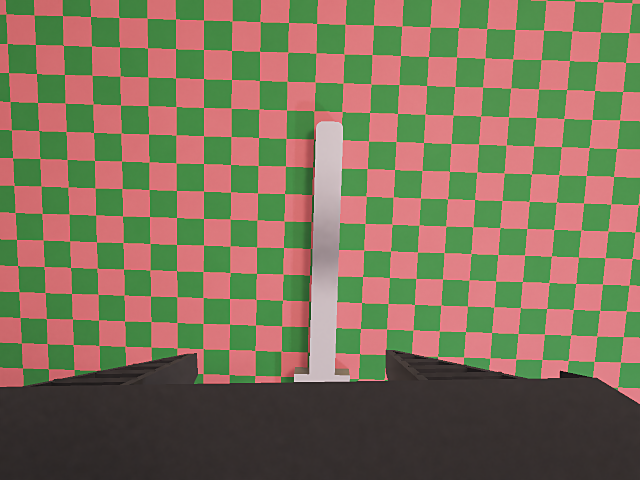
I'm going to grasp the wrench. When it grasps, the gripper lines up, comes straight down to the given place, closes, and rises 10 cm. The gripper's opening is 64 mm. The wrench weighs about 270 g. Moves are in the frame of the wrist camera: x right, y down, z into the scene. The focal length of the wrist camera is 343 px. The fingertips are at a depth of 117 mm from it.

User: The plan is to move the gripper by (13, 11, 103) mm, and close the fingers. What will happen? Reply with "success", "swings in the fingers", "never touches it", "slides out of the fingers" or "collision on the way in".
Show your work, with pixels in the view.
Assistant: Open fingertips: (274, 322) and (374, 320)
Their height above the table: 6 mm
Way in: clear.
The fingers overlap it by 4 mm from their tips.
Width at the pads: 16 mm
Once gripped, the pads press on it head-on.
Weight: about 270 g
Center of mass: (324, 294), 18 mm horizontally from the middle of where it's gripped
The pads can hold that.
Answer: success

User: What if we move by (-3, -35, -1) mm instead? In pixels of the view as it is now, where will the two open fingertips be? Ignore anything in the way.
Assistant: (188, 260) and (377, 256)

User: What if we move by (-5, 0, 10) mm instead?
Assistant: (193, 354) and (366, 351)
